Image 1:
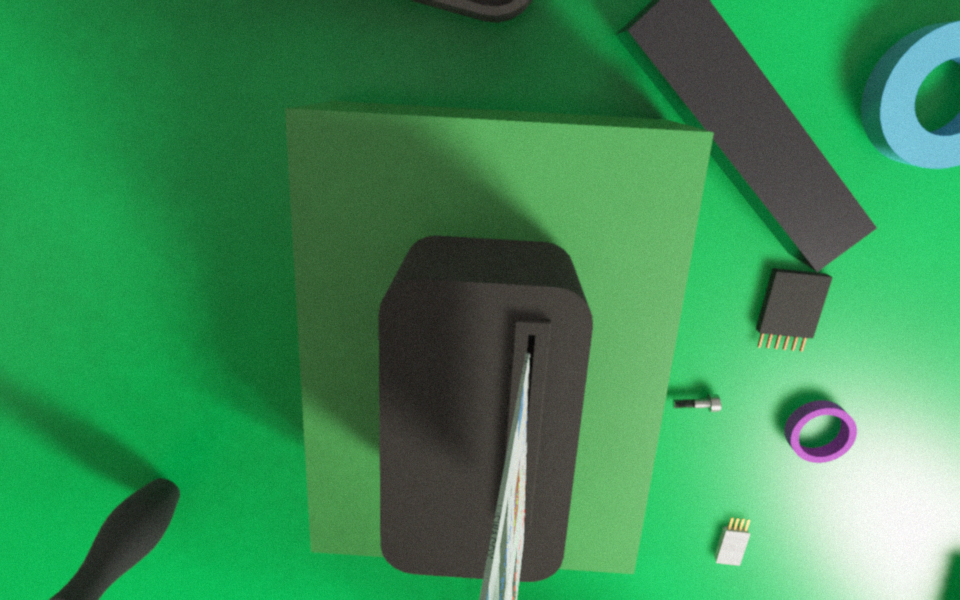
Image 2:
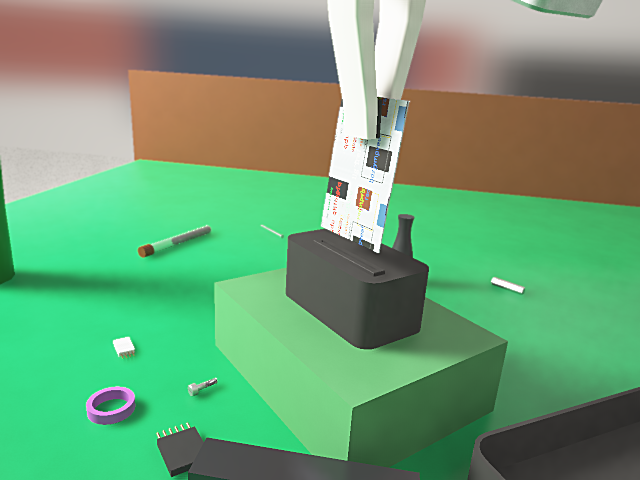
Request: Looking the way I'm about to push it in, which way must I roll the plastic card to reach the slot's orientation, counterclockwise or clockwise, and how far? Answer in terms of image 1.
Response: Clockwise, 3°.
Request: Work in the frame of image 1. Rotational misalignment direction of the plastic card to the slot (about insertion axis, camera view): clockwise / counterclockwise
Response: counterclockwise
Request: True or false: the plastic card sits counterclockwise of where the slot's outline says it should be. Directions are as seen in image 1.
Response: True.
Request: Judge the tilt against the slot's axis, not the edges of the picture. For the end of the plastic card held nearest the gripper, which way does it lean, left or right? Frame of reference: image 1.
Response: left
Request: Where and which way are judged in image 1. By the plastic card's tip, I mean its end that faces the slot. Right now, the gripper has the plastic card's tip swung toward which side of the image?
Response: Right
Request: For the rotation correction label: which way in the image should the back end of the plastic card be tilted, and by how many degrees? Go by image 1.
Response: Right, 6°
